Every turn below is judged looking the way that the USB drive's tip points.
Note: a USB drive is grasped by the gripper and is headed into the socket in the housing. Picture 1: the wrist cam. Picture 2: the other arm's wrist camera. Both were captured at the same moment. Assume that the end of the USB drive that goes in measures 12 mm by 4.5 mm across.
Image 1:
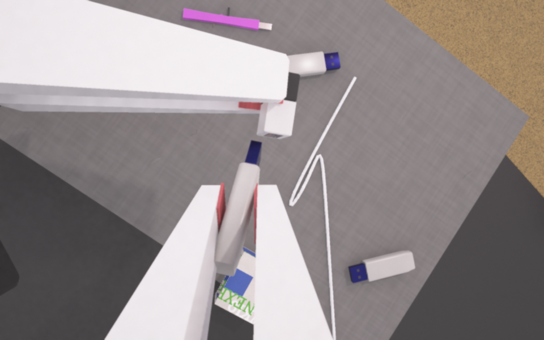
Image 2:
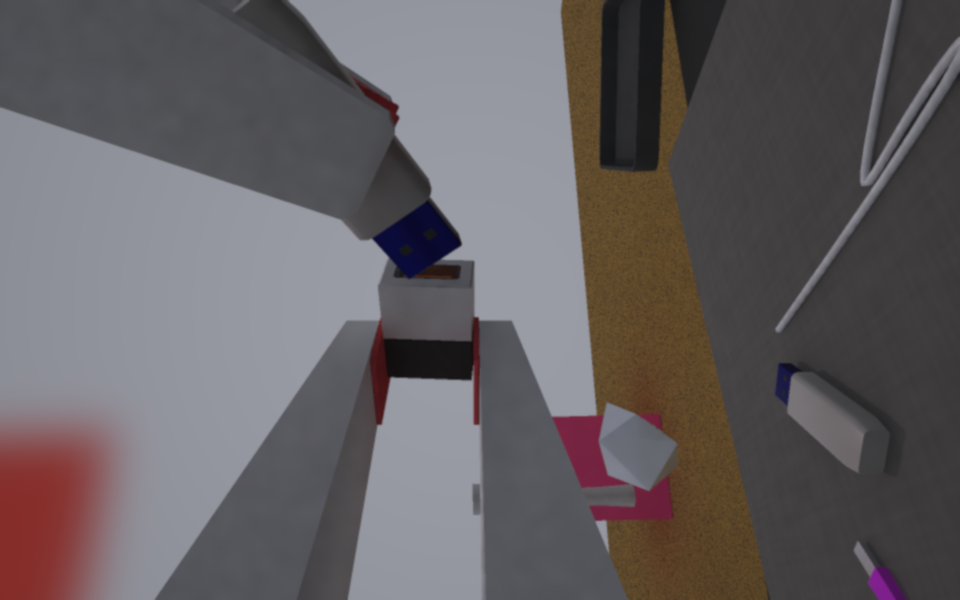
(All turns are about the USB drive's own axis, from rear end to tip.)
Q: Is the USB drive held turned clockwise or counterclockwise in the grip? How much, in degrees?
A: clockwise, 3°
